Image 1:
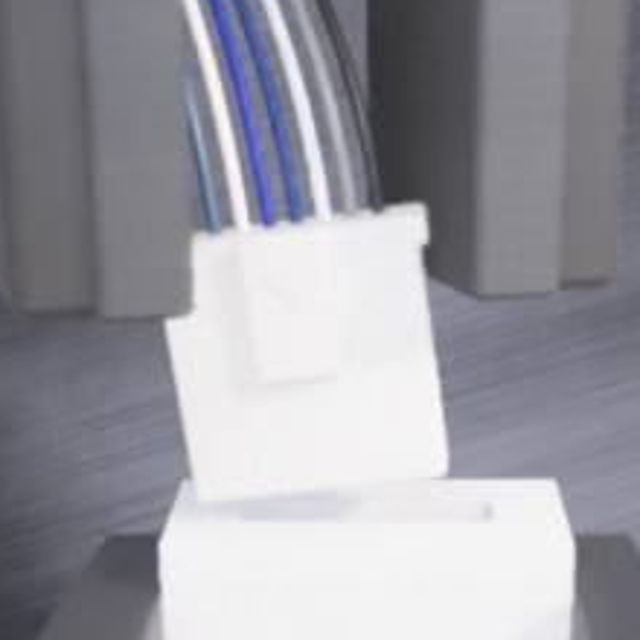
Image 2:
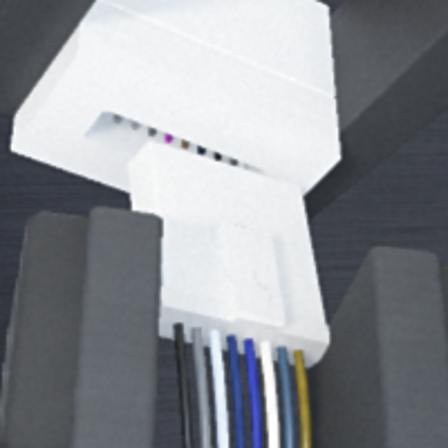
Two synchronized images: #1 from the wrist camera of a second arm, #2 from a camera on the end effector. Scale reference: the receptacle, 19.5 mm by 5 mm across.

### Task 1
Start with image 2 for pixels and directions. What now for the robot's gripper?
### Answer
Swing the grasped wire connector's tail end 7° to the left and 4° nearer to the camera, pivoting on its leading end. Turn it 3° anticlockwise, as seen from its tail end. Move the grasped wire connector 4 mm to the left and 1 mm further from the camera. Then push it straight in.
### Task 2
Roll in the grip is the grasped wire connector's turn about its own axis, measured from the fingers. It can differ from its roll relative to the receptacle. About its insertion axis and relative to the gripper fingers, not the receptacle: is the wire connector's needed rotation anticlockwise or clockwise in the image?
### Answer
anticlockwise
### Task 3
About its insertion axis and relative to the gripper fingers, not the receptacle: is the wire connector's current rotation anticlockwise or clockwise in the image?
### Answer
clockwise
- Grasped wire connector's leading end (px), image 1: (323, 482)
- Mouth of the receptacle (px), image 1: (367, 511)
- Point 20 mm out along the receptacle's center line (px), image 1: (366, 253)
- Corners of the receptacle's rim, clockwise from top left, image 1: (245, 501), (490, 501), (494, 521), (240, 521)
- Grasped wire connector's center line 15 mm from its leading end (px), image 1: (293, 286)
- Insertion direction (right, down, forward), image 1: [0.00, 0.92, 0.39]
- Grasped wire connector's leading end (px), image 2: (216, 174)
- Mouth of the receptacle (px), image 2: (176, 154)
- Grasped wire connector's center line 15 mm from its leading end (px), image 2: (234, 299)
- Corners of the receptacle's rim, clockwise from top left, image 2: (103, 108), (268, 171), (243, 197), (82, 137)
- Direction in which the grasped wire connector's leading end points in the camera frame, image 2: [-0.13, -0.83, 0.55]
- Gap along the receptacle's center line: 3 mm
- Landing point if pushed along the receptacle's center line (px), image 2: (216, 151)
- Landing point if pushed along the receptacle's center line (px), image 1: (323, 521)
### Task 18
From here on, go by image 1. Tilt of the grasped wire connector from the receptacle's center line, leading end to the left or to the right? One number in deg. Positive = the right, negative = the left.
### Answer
8
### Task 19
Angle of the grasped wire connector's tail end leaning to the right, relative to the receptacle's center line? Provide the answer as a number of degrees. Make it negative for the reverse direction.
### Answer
-8
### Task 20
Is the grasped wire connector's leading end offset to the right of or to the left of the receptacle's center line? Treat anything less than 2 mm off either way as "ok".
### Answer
Left
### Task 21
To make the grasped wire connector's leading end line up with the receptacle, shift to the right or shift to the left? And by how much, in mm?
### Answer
Right, 3 mm
